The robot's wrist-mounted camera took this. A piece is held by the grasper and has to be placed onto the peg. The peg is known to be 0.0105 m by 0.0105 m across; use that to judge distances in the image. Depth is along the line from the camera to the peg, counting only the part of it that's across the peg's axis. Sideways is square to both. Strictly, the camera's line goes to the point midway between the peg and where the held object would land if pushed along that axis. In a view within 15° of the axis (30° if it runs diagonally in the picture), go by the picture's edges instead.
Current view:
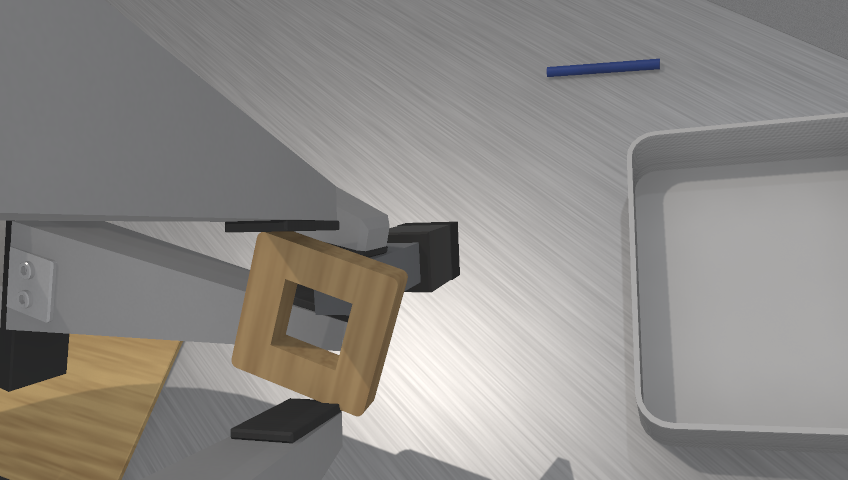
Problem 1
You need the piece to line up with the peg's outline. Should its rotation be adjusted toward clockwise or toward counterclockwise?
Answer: It should be adjusted toward counterclockwise.
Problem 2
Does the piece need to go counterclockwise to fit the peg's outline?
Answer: Yes
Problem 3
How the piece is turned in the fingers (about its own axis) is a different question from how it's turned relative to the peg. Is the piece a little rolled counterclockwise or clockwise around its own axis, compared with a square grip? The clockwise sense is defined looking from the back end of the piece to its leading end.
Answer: Clockwise
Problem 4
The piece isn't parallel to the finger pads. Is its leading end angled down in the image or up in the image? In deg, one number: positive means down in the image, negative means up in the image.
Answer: -9.7
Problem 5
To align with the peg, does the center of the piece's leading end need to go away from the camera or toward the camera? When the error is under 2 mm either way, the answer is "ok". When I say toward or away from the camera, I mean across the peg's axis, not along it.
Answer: Toward
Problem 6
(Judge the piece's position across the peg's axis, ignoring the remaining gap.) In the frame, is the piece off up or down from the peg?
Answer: down
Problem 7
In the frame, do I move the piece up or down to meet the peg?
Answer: up
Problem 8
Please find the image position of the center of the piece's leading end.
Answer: (324, 314)
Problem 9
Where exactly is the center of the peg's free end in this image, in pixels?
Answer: (337, 290)
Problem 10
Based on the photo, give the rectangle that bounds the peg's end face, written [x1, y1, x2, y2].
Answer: [312, 264, 362, 315]
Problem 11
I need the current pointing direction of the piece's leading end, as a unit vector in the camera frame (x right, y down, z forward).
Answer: [0.27, -0.19, 0.94]
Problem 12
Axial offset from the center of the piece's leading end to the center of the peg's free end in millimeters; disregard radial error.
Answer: 2.3 mm
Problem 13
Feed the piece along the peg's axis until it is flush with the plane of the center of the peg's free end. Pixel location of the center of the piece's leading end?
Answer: (328, 312)
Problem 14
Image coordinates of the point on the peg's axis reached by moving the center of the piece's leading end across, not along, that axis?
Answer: (332, 292)
